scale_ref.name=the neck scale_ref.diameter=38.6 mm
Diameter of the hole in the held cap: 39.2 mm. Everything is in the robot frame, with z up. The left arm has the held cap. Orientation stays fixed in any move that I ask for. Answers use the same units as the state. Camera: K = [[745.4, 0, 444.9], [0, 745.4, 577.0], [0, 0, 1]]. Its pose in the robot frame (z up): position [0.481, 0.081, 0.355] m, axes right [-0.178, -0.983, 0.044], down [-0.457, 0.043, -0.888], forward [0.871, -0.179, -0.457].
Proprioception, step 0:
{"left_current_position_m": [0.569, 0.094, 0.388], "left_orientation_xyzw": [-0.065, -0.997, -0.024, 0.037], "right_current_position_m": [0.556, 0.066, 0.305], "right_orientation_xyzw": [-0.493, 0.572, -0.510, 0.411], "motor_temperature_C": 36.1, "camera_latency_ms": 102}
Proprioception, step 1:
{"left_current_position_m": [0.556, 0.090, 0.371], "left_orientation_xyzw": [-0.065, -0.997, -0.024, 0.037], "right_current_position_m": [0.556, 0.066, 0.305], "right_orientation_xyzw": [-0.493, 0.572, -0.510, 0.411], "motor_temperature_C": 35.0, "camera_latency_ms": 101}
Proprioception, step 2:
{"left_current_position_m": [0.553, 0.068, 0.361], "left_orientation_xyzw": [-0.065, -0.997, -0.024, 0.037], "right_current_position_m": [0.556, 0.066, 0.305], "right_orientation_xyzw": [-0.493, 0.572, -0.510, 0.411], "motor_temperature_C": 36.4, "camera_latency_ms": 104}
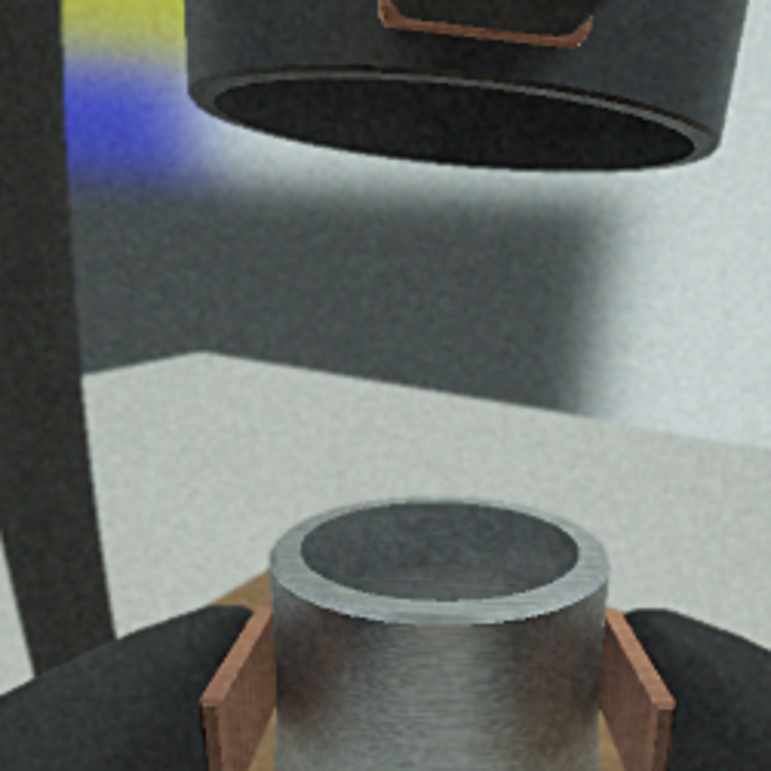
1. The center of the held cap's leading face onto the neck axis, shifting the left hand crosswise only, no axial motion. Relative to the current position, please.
[0.008, -0.001, -0.001]

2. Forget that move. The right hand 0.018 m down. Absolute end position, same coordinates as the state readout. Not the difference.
[0.556, 0.066, 0.287]

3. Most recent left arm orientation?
[-0.065, -0.997, -0.024, 0.037]
